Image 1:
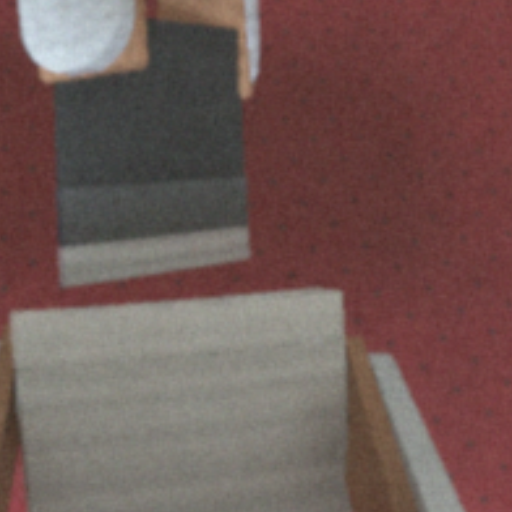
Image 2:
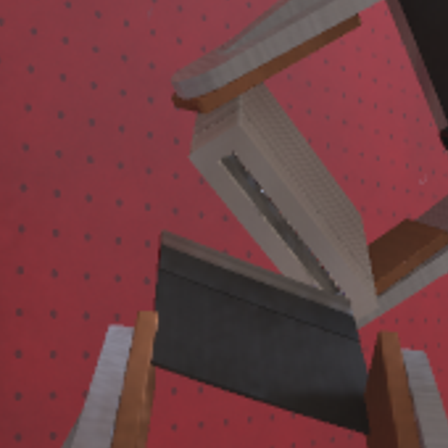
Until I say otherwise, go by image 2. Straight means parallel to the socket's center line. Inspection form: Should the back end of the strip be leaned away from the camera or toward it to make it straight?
The back end should be leaned 2.8° away from the camera.
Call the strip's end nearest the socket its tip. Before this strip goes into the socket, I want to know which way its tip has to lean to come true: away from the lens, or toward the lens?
Toward the lens
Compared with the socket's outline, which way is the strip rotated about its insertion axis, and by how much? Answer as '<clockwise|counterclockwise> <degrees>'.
counterclockwise 29.9
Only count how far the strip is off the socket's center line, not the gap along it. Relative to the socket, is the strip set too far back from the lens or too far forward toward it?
Too far back from the lens, 3.0 mm.
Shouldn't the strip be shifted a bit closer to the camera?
Yes
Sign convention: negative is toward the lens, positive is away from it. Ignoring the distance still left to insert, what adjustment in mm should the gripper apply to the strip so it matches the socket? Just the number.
-3.0
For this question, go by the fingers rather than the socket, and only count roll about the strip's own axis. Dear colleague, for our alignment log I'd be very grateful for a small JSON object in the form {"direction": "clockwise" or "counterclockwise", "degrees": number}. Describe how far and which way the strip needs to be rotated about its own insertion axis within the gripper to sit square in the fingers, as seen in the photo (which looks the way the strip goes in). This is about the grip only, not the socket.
{"direction": "counterclockwise", "degrees": 19.5}
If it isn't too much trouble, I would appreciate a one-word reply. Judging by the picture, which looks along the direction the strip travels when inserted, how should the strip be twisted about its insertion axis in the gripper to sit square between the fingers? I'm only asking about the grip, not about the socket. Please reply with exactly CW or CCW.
CCW
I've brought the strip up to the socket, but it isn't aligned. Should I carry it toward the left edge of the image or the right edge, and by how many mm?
The right edge, 4.2 mm
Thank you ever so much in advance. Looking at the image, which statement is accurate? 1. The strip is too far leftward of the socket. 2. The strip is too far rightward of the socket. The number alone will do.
1
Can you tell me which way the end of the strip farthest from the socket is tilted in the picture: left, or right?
Right
